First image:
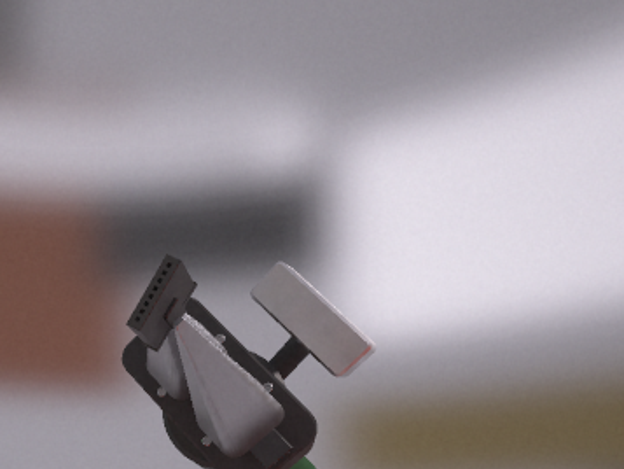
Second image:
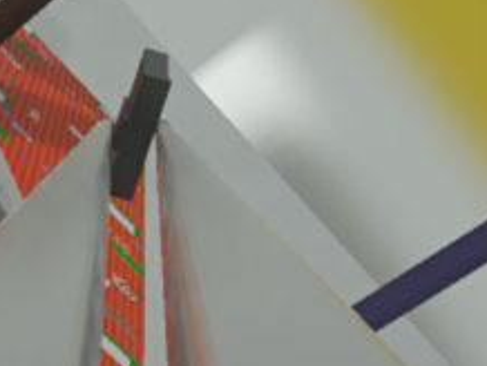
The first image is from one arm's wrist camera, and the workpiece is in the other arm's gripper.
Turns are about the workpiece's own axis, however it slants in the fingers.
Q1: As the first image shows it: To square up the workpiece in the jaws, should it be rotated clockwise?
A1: yes
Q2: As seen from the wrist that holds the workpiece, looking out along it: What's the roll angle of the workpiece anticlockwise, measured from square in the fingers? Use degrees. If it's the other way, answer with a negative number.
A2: -17.4
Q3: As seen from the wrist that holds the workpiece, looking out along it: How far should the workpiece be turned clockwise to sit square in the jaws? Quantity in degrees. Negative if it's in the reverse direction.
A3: -17.4
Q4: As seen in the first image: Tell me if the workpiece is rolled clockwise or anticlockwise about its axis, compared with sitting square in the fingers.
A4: anticlockwise
